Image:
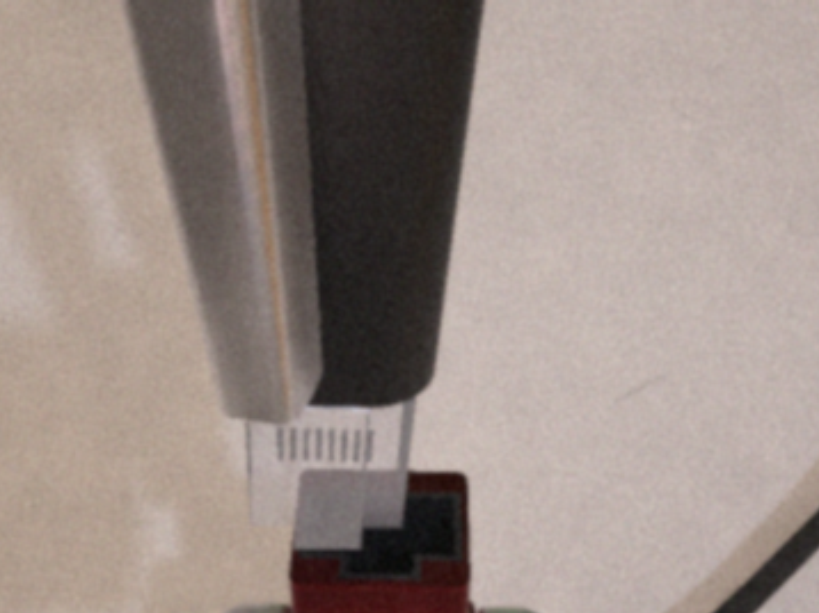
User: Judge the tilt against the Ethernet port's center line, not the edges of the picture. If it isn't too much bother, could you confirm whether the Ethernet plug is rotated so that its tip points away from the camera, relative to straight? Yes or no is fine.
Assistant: Yes
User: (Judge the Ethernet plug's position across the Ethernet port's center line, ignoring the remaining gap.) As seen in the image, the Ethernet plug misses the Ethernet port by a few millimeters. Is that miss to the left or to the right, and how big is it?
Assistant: To the left, 4.4 mm
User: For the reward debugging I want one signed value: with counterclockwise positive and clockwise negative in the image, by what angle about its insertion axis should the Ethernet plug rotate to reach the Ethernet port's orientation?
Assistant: -4°
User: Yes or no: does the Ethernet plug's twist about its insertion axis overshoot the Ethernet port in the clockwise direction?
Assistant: No
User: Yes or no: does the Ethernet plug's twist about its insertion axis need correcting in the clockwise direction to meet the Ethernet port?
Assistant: Yes
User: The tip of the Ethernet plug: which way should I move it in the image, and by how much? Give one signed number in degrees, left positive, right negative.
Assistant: -4°
